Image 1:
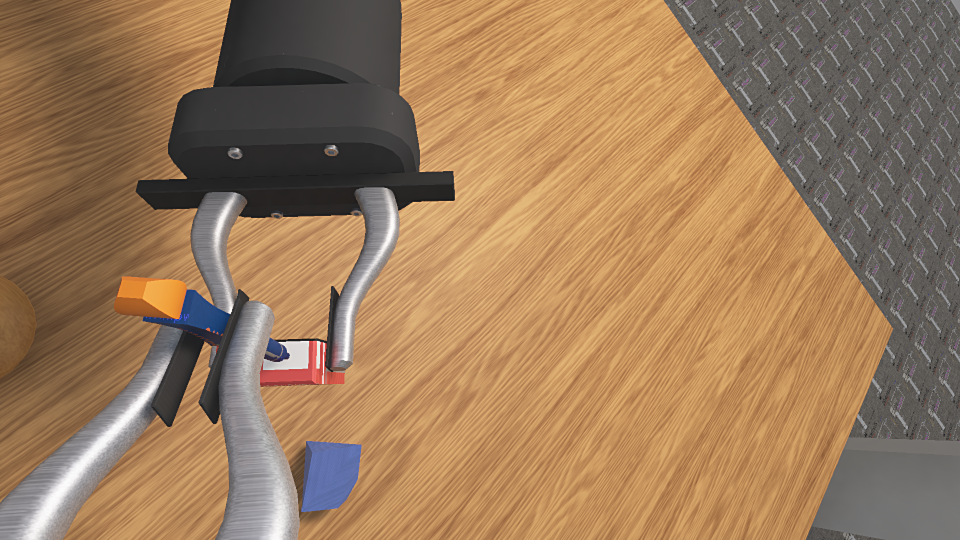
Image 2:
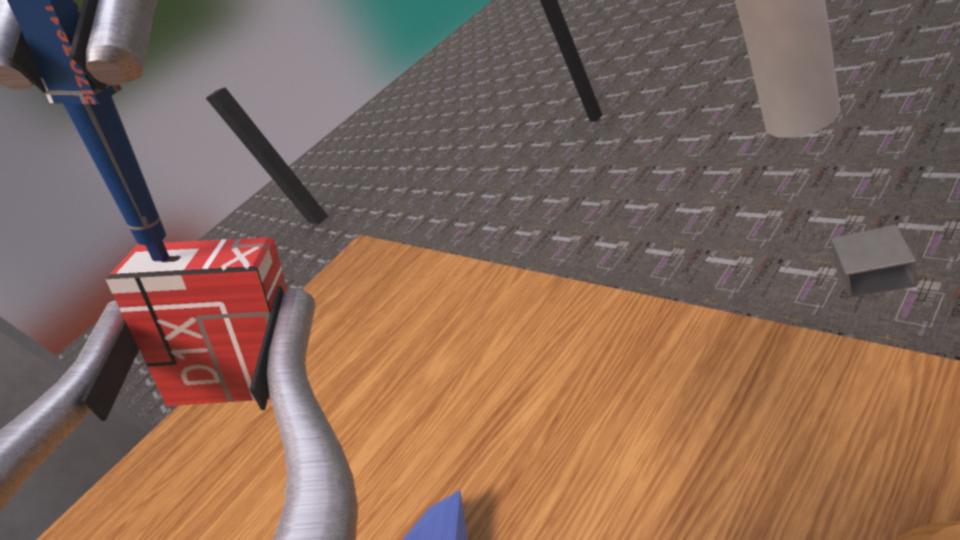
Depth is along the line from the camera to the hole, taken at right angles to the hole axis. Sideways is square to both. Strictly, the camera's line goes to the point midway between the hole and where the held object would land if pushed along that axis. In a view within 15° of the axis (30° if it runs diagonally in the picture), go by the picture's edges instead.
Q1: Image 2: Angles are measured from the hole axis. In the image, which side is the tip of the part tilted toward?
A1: Right
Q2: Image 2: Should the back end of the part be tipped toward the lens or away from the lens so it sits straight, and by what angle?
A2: Away from the lens, 6°
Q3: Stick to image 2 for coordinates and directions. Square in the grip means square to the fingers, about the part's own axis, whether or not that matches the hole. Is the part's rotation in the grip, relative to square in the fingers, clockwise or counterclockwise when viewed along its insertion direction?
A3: Clockwise
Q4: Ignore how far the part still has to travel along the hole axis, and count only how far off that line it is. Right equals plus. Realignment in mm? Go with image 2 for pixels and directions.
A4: 1.7 mm
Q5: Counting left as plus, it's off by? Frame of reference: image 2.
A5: 1.7 mm
